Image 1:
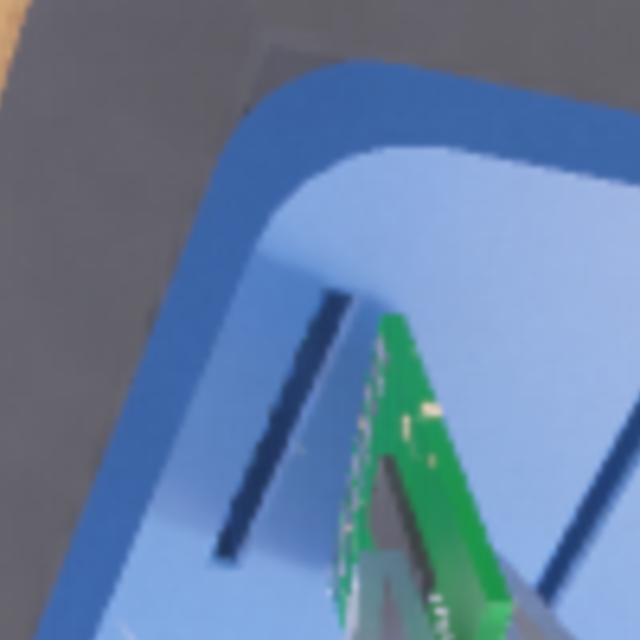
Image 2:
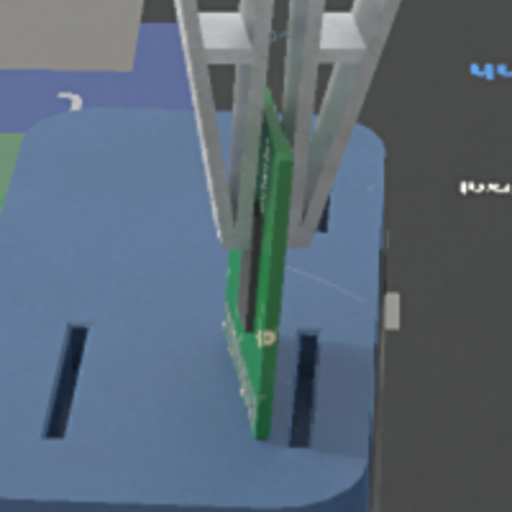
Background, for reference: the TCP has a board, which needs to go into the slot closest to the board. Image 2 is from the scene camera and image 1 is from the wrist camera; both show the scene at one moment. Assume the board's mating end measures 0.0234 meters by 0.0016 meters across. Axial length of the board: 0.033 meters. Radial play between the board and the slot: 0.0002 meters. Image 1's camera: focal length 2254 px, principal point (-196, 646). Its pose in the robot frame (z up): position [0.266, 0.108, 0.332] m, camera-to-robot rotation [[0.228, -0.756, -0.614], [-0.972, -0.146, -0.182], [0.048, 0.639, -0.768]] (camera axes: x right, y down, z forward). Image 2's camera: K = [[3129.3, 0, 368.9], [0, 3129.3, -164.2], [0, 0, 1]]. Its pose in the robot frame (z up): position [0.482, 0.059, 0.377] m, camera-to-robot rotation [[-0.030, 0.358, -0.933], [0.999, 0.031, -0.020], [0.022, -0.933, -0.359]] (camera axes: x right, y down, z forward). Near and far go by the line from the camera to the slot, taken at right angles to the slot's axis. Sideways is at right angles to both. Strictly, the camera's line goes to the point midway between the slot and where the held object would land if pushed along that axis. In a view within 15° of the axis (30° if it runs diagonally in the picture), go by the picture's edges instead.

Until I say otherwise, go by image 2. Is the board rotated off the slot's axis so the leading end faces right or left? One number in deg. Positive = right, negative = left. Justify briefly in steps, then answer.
Leading end at (245, 382)
30 mm back along its center line: (266, 136)
If it were straight, that would be at (247, 134)
The difference has a component of 18.2 px right
At about 9.48 px/mm, that's 18.2 / 9.48 = 1.9 mm
Its back end leans asin(1.9 / 30) = 4° that way, so its leading end points left
Answer: -4

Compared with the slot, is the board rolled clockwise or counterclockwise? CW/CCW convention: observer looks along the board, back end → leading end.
counterclockwise

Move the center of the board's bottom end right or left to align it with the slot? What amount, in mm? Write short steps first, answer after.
Leading end at (245, 382), slot at (304, 386)
Gap along the axis ≈ 0.4 mm
Pushed straight in, it lands at (245, 385)
Its miss has a component of 58.5 px left
Scale that way ≈ 9.18 px/mm
Offset = 58.5 / 9.18 = 6.4 mm
Answer: right, 6.4 mm

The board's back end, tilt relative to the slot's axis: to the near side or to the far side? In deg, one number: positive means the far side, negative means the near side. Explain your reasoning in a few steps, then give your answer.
If it were straight, the board would be seen about 59° from end-on
It's seen about 59° from end-on
Its back end leans 59 - 59 = 0°
Answer: 0

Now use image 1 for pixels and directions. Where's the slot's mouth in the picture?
(280, 435)

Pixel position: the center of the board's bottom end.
(364, 451)

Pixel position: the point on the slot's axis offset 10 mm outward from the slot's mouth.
(310, 517)

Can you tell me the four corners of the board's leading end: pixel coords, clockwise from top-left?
(380, 310), (403, 311), (348, 579), (327, 579)

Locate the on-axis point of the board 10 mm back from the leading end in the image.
(389, 531)

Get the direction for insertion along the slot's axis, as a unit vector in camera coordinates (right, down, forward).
[-0.05, -0.64, 0.77]

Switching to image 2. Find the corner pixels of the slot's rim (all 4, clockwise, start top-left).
(300, 330), (318, 331), (308, 445), (289, 445)

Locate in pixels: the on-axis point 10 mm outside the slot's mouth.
(305, 305)

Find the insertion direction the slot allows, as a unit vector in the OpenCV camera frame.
[-0.02, 0.93, 0.36]

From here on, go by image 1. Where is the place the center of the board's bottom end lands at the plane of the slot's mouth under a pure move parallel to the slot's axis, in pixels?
(362, 448)
